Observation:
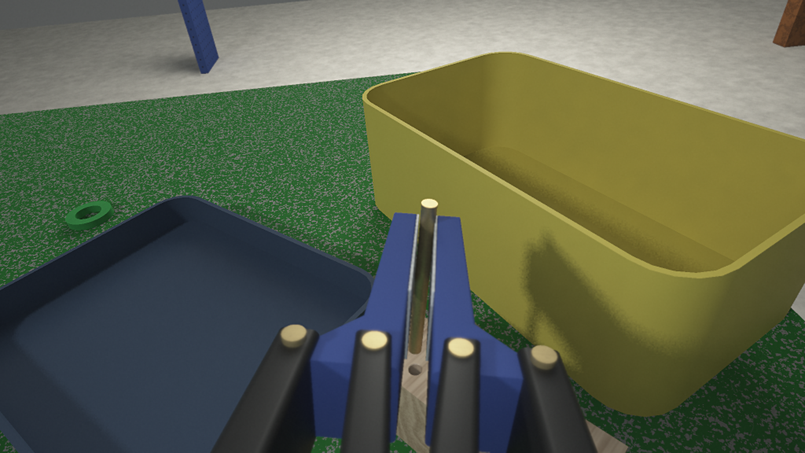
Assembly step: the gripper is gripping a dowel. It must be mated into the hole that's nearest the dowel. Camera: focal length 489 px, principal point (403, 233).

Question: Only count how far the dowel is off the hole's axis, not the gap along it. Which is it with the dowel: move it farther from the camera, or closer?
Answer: Move it closer to the camera, 2.4 mm.
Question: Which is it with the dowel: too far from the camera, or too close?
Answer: Too far from the camera, 2.4 mm.
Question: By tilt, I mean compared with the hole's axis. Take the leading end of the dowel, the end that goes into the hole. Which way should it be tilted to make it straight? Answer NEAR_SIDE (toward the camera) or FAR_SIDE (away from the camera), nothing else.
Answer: FAR_SIDE
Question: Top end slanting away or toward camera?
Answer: away
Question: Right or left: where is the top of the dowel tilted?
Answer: right
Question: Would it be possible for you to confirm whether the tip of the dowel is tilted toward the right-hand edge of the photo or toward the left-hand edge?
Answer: It is tilted toward the left-hand edge.
